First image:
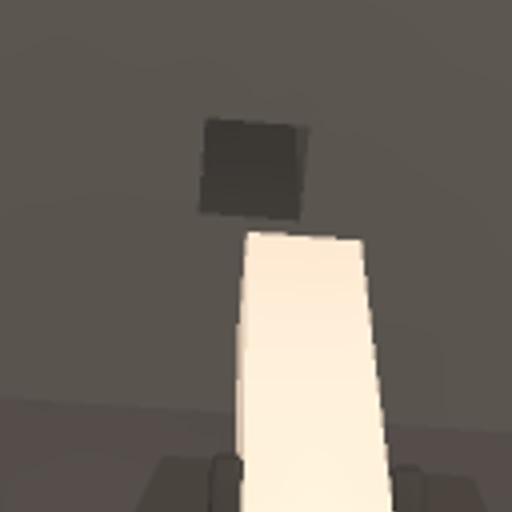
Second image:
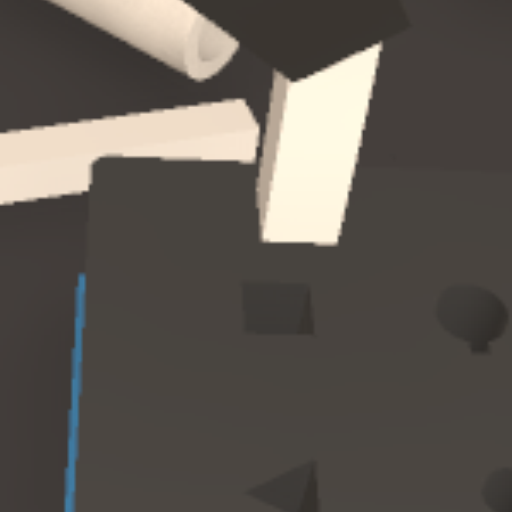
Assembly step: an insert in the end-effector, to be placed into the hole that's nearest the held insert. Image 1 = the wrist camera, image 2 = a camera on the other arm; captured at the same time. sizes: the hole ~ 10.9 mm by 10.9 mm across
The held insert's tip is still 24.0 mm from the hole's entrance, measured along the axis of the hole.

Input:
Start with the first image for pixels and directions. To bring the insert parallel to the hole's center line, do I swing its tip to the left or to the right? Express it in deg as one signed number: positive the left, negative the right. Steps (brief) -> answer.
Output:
Tip at [298, 287]
30 mm back along its center line: [306, 464]
If it were straight, that would be at [306, 464]
The difference has a component of 0.0 px to the left
At about 12.9 px/mm, that's 0.0 / 12.9 = 0.0 mm
Its tail end leans asin(0.0 / 30) = 0° that way
Final answer: 0
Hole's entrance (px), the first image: [253, 170]
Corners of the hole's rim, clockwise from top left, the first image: [205, 117], [309, 126], [299, 221], [198, 213]
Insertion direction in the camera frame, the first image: [-0.05, -0.48, 0.87]
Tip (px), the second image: [296, 215]
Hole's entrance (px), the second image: [277, 307]
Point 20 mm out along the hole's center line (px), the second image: [296, 215]
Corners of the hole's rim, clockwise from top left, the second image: [241, 281], [308, 283], [315, 335], [244, 333]
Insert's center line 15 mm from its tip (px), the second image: [312, 133]
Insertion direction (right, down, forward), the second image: [0.00, 0.76, 0.65]
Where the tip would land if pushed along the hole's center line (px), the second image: [273, 329]
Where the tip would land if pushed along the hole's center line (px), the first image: [294, 182]
